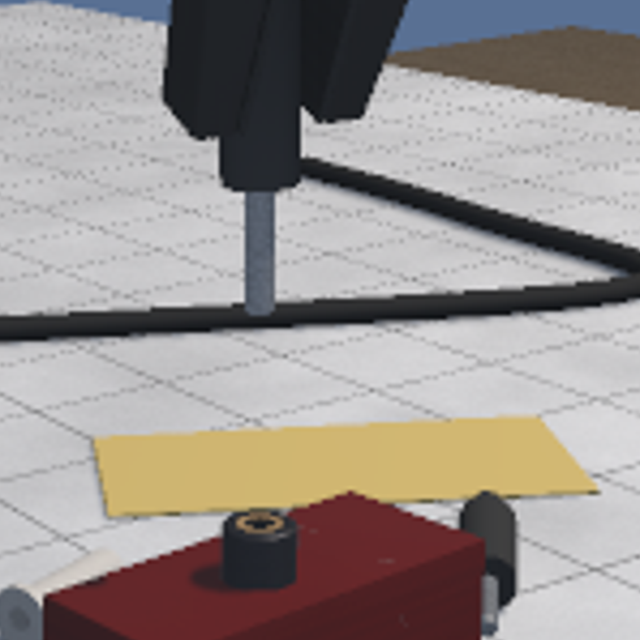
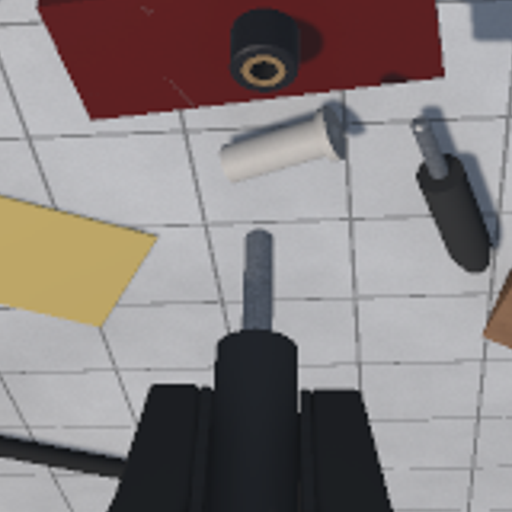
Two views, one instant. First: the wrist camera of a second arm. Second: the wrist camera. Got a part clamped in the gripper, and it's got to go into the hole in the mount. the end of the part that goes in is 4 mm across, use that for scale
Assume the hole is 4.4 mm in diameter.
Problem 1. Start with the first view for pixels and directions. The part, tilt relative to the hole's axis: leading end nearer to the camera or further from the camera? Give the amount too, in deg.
0°

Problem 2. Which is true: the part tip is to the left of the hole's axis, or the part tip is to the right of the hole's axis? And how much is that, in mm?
left, 0.1 mm

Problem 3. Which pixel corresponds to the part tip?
(259, 313)

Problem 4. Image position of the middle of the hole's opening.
(259, 523)

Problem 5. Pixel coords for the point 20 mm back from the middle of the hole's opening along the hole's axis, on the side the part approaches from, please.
(259, 390)

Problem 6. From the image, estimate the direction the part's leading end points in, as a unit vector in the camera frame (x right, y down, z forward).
[0.04, 0.92, 0.38]

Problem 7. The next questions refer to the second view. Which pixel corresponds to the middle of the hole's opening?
(263, 70)

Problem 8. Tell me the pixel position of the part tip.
(259, 234)

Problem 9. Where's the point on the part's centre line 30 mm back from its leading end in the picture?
(254, 437)

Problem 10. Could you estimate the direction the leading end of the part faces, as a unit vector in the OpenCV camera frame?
[0.02, -0.76, 0.65]

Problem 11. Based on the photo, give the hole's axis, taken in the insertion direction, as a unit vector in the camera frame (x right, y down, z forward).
[0.02, -0.76, 0.65]

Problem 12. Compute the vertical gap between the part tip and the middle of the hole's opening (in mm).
31.0 mm

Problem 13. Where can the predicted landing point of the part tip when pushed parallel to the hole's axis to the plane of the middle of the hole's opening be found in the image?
(264, 71)

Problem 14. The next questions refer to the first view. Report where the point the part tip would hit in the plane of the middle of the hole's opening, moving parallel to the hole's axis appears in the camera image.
(258, 523)
